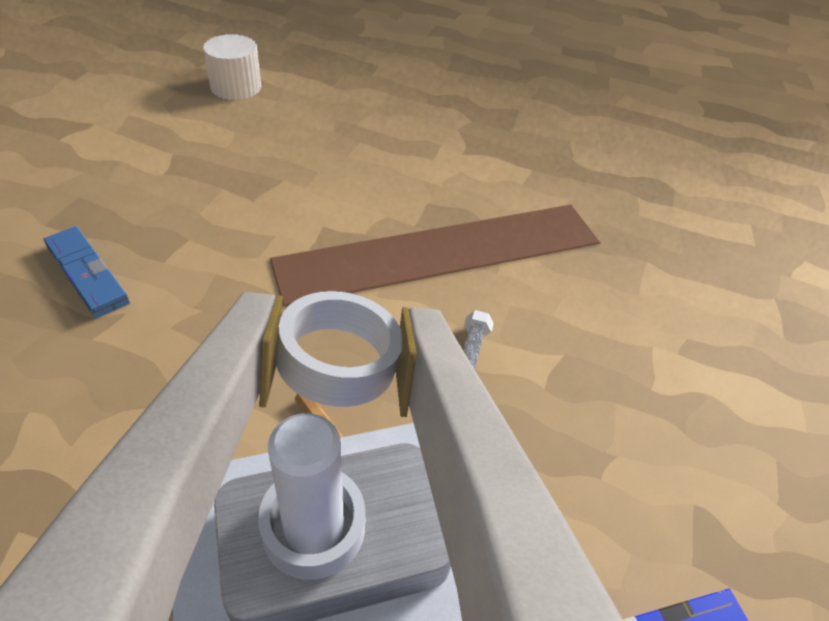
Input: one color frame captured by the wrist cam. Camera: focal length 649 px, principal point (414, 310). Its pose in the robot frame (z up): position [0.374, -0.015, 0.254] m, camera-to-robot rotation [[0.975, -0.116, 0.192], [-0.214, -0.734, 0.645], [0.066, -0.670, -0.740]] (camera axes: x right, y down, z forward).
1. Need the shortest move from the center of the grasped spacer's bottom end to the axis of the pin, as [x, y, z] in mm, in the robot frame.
[-11.2, -18.9, 0.0]

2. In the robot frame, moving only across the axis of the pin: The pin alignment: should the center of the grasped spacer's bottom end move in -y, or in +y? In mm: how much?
-y, 19 mm

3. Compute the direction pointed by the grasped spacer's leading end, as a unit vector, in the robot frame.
[-0.18, -0.09, -0.98]

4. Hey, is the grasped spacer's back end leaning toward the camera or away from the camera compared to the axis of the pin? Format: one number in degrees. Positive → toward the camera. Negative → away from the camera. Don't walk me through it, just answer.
-6

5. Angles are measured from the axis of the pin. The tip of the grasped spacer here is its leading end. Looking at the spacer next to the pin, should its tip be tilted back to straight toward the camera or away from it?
Its tip should be tilted back away from the camera.

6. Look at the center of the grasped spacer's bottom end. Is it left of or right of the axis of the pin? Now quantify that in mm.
Right, 10 mm

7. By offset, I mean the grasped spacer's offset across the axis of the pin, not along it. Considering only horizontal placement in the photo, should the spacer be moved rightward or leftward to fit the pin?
It should be moved leftward.

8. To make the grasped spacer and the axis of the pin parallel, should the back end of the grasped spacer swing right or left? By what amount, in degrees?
Left, 10°

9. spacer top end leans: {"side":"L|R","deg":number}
{"side":"R","deg":10}

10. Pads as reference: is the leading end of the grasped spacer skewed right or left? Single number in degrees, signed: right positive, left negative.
-4

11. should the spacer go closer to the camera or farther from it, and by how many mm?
closer to the camera, 20 mm

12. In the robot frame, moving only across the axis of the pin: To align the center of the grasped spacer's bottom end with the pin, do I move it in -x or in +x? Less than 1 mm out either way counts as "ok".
-x

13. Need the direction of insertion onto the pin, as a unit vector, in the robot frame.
[0.00, 0.00, -1.00]
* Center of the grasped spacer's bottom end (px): (336, 361)
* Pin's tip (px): (303, 439)
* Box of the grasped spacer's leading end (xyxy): [275, 321, 394, 407]
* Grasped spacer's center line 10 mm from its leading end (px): (341, 335)
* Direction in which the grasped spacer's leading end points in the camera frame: [-0.22, 0.75, 0.63]
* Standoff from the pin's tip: 7 mm
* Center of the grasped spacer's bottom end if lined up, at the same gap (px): (302, 425)
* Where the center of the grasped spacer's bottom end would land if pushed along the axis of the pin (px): (336, 376)
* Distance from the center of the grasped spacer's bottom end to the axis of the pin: 22 mm
